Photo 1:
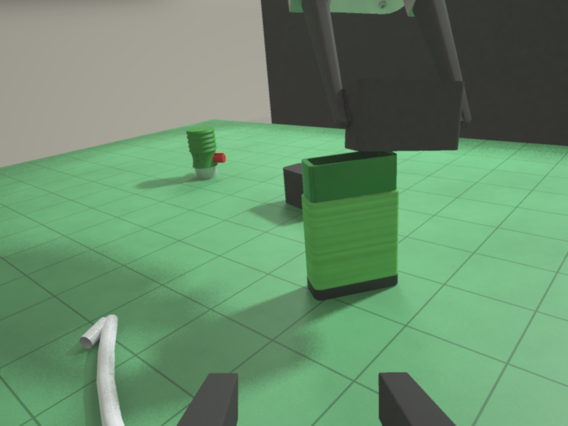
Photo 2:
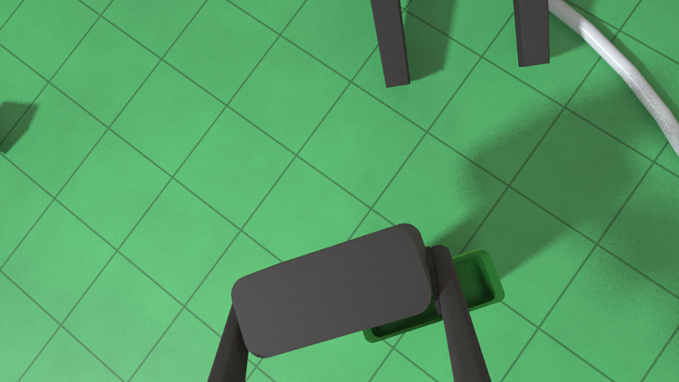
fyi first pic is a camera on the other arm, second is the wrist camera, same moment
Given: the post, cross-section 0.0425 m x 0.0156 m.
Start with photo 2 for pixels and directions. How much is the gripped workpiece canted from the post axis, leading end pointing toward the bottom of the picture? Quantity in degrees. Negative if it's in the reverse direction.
-8
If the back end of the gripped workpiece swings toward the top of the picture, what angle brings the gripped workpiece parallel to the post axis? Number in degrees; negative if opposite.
+8
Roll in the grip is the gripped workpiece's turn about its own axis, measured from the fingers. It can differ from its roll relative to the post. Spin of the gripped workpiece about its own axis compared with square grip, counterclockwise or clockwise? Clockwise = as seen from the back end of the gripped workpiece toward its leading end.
Counterclockwise
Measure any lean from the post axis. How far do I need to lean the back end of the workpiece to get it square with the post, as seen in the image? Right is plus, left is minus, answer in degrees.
4°
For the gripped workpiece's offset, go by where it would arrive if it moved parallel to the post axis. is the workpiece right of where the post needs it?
no
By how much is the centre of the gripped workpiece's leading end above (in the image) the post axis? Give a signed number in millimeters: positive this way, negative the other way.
+5.4
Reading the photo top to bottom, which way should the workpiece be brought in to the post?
Toward the bottom
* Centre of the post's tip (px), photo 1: [348, 156]
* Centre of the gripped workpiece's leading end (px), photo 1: [400, 149]
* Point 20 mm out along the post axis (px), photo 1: [347, 113]
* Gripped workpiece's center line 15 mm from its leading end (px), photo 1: [402, 114]
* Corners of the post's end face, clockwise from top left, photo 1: [300, 159], [383, 147], [399, 154], [309, 167]
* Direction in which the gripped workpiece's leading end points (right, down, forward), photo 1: [-0.01, 0.97, 0.23]
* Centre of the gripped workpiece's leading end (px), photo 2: [349, 277]
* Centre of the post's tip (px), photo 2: [427, 296]
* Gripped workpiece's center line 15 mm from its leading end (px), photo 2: [338, 285]
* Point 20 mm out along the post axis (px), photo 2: [429, 298]
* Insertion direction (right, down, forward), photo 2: [0.13, 0.16, 0.98]
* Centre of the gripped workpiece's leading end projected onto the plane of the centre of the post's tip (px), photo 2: [350, 277]
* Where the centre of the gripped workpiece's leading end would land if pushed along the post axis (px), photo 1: [400, 157]
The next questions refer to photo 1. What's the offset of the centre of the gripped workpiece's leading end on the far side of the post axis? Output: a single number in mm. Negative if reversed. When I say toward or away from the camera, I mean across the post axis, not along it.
-3.0
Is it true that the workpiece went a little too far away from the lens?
No
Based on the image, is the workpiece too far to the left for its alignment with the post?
No
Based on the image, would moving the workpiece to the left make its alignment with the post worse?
No
